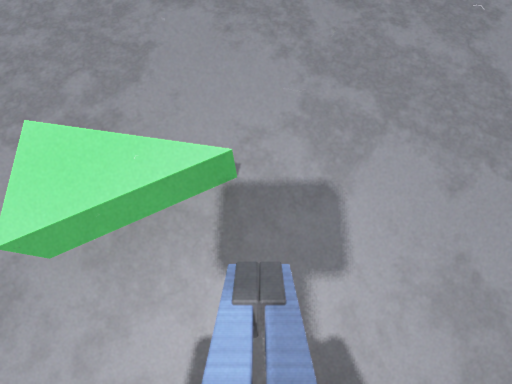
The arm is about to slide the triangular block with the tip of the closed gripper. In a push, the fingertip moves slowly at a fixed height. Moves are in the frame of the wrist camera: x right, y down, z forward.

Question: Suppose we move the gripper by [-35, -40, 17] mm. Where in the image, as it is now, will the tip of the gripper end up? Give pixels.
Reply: [171, 165]

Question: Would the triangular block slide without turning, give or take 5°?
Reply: No.
